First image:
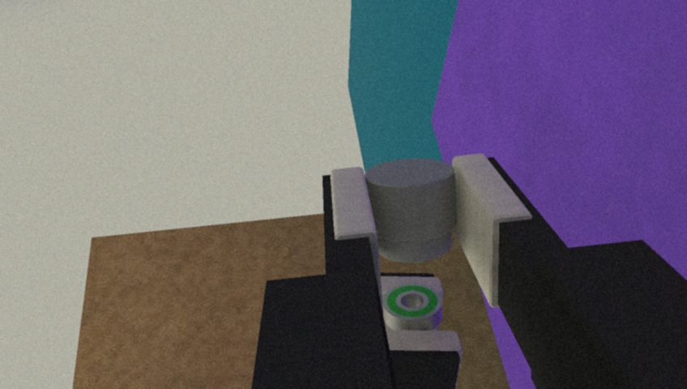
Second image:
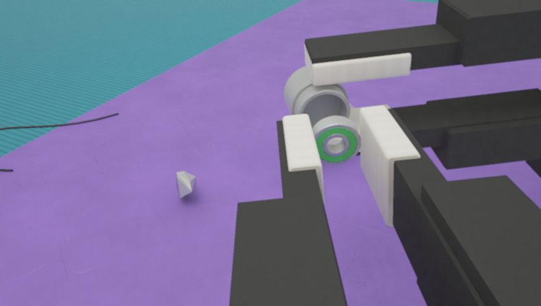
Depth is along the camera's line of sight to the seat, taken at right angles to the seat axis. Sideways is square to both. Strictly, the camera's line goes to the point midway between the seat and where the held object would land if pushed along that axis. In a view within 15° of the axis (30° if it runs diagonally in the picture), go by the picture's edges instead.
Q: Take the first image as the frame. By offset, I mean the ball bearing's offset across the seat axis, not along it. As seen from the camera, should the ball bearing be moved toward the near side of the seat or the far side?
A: near

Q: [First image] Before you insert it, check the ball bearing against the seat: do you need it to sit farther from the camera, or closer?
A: Closer

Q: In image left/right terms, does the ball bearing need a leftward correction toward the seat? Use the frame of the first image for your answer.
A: No

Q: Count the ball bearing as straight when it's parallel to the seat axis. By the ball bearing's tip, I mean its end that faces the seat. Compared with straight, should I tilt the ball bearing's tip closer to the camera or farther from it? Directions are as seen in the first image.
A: Farther from the camera.
